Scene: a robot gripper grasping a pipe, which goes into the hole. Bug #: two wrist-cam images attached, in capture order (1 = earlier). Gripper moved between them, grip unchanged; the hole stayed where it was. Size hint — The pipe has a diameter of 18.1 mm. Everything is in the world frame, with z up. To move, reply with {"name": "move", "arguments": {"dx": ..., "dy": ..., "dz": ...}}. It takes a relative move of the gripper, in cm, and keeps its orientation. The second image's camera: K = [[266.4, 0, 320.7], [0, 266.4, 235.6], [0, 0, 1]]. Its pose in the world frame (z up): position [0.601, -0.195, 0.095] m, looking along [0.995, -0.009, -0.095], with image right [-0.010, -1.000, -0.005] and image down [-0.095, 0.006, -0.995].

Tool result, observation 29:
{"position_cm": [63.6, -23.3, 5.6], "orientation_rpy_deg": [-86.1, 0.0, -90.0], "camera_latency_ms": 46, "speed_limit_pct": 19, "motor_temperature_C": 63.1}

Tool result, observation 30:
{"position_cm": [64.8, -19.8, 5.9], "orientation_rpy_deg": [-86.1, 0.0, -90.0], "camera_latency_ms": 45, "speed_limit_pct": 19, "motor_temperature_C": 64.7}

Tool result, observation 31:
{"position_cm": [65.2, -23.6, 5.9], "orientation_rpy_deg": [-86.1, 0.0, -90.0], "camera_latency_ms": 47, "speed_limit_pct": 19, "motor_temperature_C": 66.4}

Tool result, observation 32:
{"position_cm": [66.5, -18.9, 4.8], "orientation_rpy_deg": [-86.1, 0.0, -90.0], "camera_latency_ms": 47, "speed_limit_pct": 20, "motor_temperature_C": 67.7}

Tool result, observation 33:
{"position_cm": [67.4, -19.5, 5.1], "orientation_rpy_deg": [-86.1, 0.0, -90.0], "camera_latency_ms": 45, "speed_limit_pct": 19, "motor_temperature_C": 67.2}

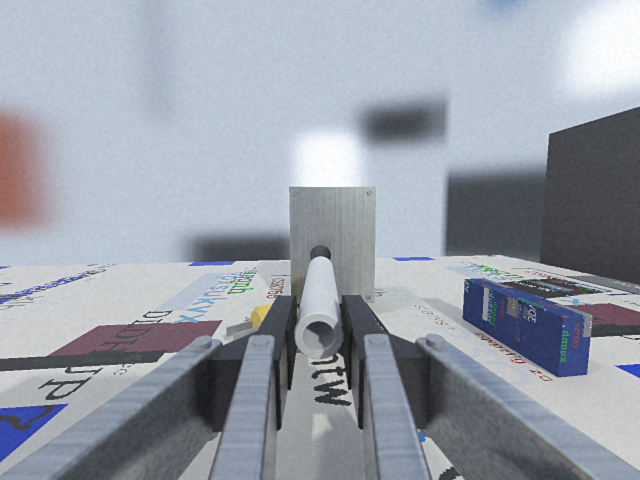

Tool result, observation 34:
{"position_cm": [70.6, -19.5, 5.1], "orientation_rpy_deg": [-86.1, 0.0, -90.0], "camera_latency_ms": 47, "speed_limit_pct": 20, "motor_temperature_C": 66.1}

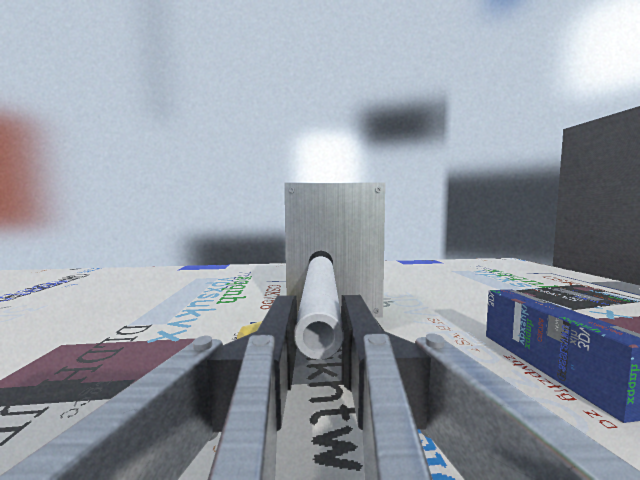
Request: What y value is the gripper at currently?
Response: -19.5 cm

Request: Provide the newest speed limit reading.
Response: 20%

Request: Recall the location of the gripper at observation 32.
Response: [66.5, -18.9, 4.8]
